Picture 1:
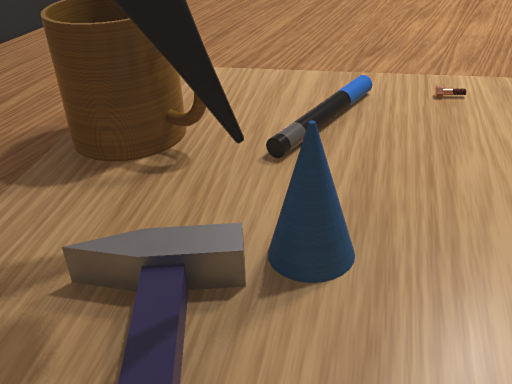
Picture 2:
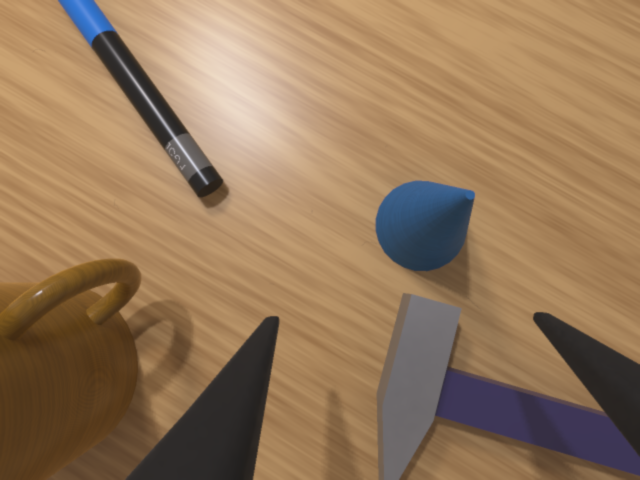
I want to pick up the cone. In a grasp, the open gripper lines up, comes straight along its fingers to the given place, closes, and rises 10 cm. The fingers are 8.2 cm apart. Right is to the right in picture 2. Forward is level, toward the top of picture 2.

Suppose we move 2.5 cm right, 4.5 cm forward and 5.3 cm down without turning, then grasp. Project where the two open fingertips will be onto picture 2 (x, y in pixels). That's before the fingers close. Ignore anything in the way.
(348, 209) and (529, 206)

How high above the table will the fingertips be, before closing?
3.5 cm

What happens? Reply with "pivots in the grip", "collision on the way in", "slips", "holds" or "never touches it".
holds

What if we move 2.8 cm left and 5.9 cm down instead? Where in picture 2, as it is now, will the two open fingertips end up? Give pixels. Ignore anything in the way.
(232, 309) and (411, 306)

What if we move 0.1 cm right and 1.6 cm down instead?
(286, 316) and (513, 313)

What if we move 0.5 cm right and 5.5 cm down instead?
(302, 310) and (486, 307)

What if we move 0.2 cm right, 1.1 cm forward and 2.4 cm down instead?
(291, 285) and (507, 282)

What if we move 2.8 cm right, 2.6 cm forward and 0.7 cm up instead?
(365, 239) and (629, 234)

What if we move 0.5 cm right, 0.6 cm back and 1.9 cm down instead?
(298, 333) and (524, 330)

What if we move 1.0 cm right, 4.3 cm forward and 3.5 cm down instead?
(314, 208) and (513, 205)
